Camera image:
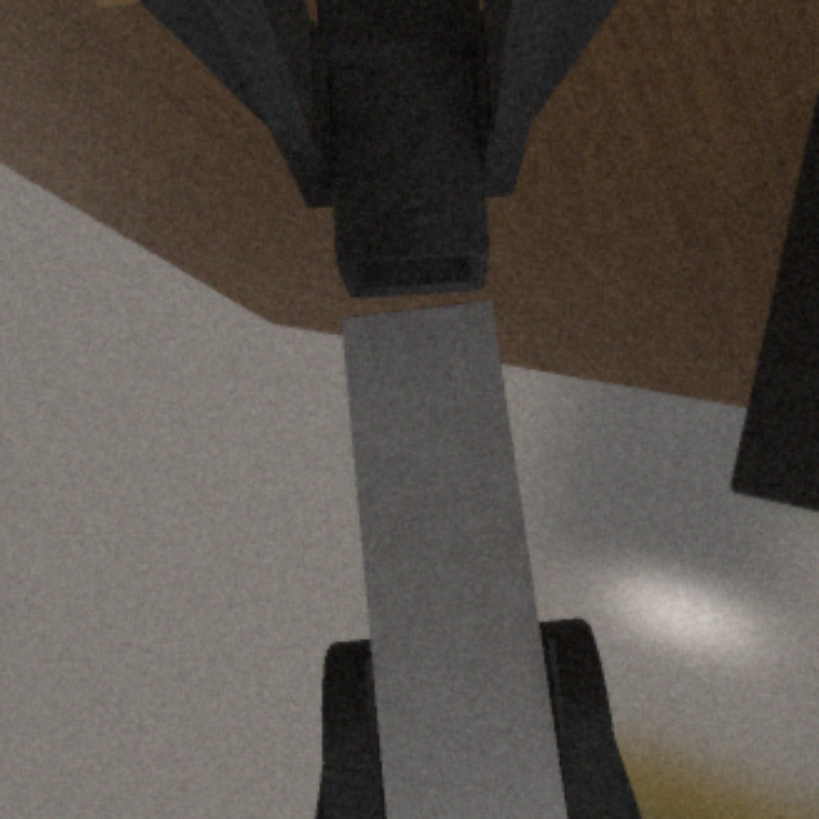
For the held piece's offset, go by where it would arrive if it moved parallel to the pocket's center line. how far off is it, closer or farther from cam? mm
closer, 30.3 mm
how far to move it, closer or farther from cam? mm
farther, 30.3 mm
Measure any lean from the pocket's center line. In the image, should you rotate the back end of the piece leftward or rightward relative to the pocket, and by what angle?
Leftward, 3°
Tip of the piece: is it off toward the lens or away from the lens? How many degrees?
Away from the lens, 5°
